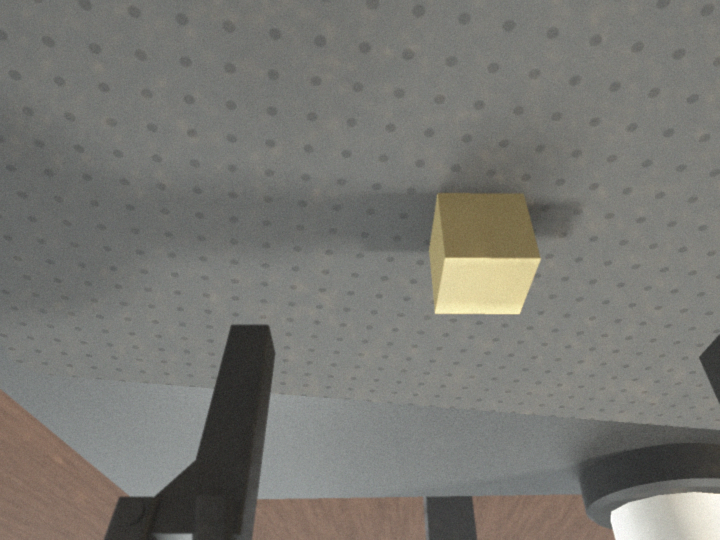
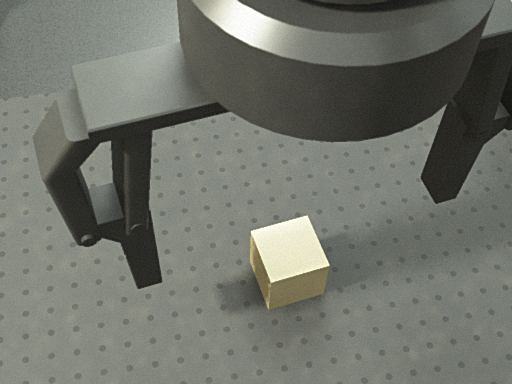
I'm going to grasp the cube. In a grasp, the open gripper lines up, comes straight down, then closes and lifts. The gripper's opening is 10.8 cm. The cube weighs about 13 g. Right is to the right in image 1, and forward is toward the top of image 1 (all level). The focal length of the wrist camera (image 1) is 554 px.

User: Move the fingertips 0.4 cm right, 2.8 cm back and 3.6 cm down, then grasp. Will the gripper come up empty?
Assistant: Yes

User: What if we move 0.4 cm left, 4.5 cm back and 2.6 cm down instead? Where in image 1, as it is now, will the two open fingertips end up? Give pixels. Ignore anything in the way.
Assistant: [286, 348] and [604, 351]

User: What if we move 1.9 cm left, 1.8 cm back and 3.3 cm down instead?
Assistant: [229, 279] and [577, 281]

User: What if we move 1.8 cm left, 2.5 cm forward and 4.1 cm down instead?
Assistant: [208, 154] and [623, 157]

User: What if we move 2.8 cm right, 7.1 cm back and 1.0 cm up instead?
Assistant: [379, 482] and [704, 485]
